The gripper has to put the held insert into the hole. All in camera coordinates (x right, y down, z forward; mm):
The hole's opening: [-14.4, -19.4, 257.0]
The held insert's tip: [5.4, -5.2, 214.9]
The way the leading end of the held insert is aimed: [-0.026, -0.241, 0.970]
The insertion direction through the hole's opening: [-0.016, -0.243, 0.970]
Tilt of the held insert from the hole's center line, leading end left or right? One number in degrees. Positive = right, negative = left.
-1
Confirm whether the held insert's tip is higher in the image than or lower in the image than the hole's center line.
lower
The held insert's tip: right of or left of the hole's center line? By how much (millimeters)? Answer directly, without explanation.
right, 19.2 mm
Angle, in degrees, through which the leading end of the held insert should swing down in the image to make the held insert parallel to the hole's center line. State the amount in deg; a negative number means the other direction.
0
